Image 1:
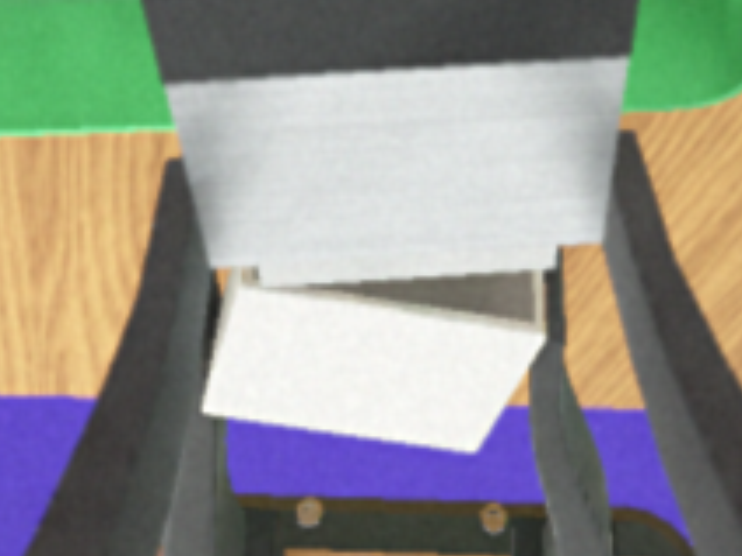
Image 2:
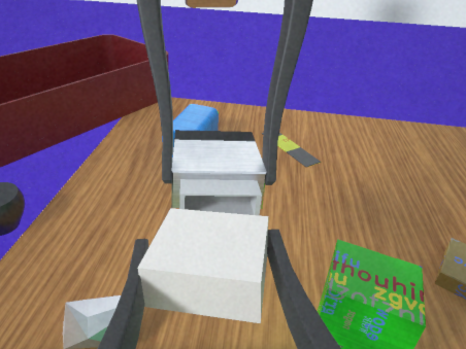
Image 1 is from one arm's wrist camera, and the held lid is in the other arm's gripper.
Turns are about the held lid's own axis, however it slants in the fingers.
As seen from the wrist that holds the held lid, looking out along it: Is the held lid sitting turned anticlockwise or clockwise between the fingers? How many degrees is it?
0.3° clockwise

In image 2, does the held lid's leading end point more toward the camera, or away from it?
Away
